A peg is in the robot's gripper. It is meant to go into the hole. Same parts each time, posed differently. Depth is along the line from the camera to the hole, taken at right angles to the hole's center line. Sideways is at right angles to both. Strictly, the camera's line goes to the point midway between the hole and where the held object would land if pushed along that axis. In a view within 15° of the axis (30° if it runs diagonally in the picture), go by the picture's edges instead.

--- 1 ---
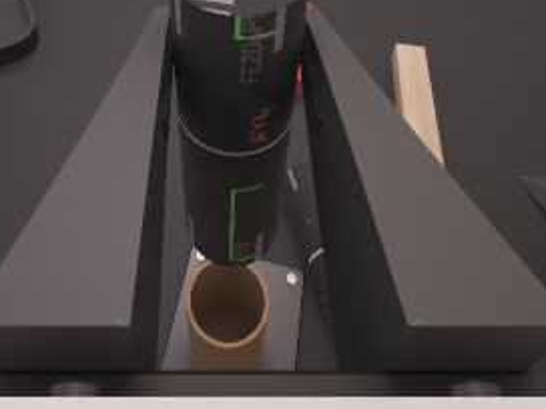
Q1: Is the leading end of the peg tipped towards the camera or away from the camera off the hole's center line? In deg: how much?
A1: 0 degrees
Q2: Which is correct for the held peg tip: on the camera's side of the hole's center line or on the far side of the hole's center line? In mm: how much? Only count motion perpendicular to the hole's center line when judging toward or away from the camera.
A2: Camera's side, 4 mm
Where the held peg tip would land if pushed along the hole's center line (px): [227, 313]
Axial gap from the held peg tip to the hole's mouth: 64 mm

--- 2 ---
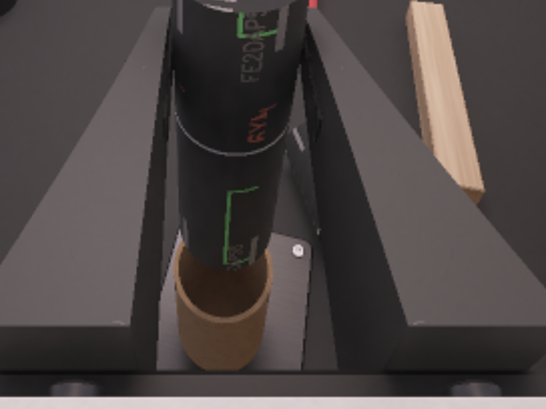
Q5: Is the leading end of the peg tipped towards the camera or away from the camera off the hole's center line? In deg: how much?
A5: Towards, 1 degree
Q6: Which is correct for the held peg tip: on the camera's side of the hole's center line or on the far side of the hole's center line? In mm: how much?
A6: Far side, 2 mm
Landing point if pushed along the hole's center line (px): [224, 259]
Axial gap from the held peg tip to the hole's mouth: 22 mm

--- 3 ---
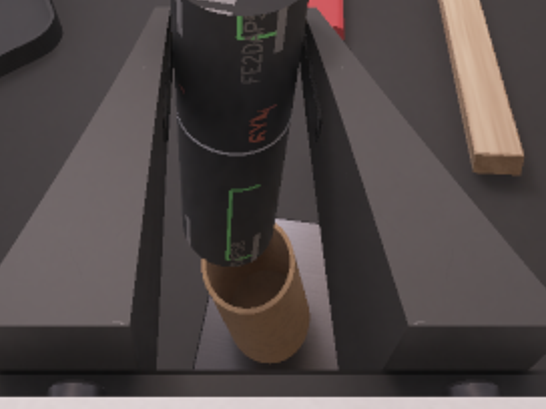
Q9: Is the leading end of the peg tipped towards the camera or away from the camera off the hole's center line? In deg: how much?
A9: Away, 5 degrees
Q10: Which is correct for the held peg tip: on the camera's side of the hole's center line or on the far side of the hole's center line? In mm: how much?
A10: Camera's side, 2 mm
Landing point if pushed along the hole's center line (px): [247, 267]
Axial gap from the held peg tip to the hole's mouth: 29 mm

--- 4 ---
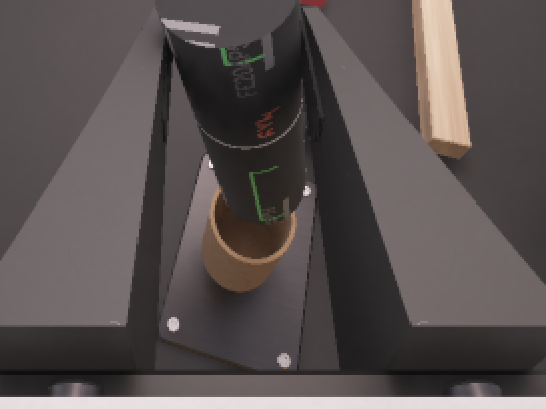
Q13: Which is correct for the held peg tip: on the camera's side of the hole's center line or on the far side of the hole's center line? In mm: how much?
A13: Camera's side, 1 mm
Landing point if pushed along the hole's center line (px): [246, 214]
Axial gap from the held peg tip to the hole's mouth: 32 mm

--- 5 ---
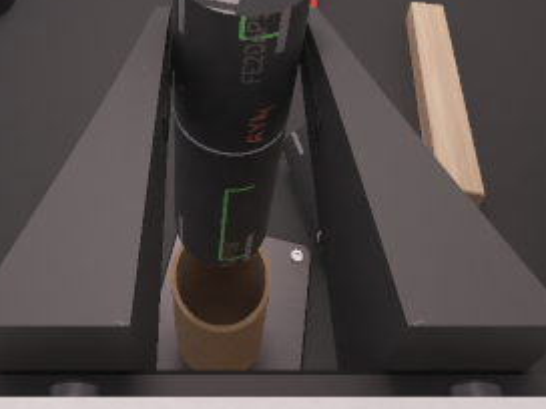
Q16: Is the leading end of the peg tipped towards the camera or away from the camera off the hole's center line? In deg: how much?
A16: 0 degrees
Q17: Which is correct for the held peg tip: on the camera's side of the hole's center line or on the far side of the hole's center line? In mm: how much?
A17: Far side, 5 mm
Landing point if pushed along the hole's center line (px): [219, 255]
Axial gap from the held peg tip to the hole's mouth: 21 mm

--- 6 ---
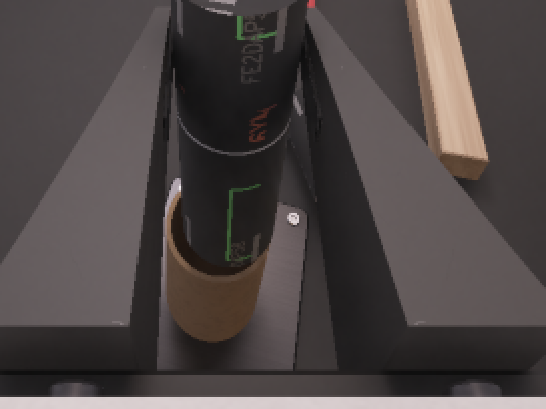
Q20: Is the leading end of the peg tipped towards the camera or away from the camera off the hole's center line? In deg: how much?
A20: 0 degrees
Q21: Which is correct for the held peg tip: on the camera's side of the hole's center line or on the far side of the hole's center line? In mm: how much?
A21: Far side, 2 mm
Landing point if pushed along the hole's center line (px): [228, 219]
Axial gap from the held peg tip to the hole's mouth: 1 mm

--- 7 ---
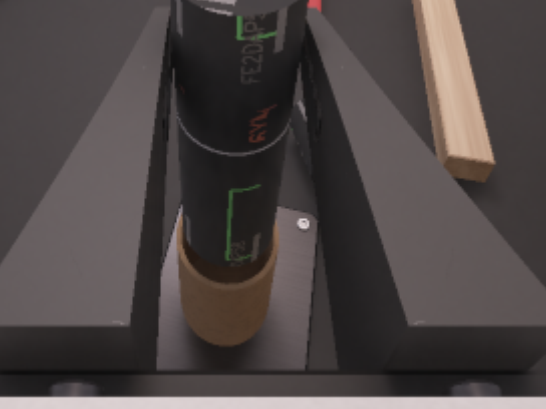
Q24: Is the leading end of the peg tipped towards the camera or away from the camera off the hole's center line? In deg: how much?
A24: 0 degrees
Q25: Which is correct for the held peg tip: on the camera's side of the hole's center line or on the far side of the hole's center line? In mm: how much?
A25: 0 mm
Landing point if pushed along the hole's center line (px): [227, 233]
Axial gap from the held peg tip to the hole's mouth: 8 mm

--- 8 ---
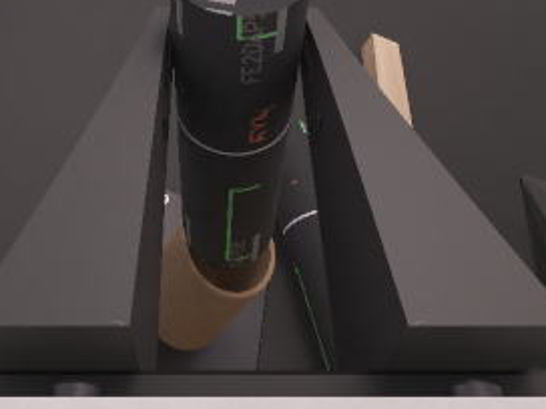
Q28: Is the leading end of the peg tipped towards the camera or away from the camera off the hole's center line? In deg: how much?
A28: Away, 13 degrees
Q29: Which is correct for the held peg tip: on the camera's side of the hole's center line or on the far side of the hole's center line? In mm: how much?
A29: Camera's side, 4 mm
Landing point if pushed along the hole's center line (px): [210, 241]
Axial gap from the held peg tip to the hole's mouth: 14 mm
